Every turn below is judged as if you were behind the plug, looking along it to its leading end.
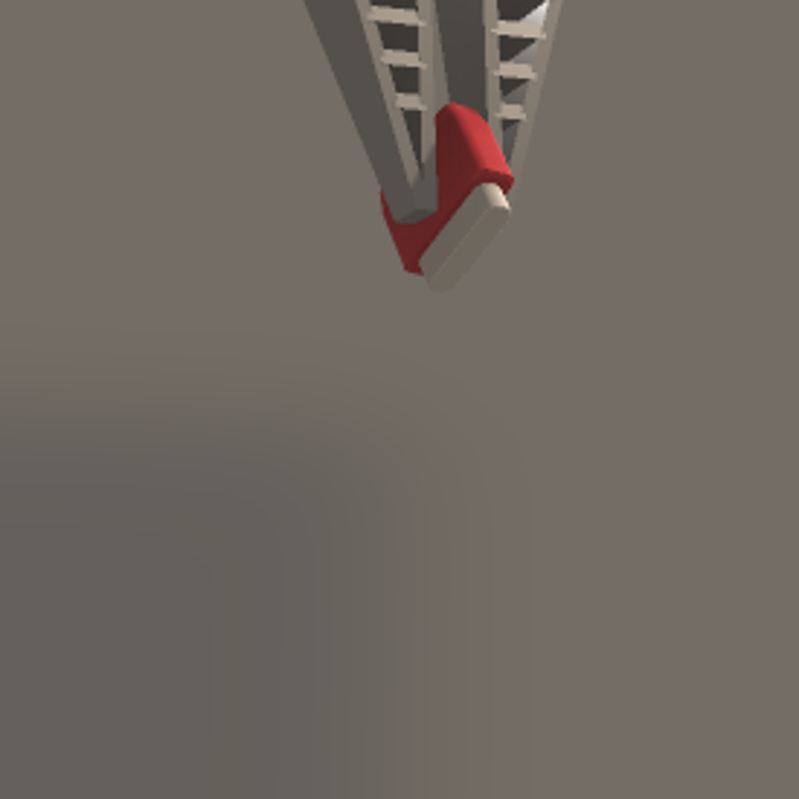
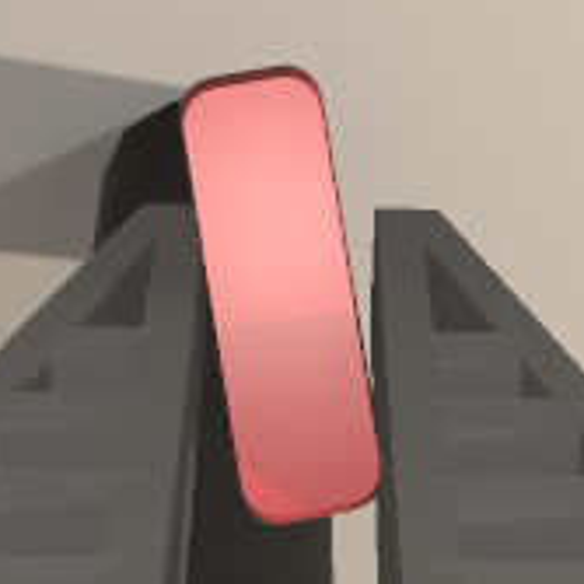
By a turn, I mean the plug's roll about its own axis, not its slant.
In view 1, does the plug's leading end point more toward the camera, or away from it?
toward
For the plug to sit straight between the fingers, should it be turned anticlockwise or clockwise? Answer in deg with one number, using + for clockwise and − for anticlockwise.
11
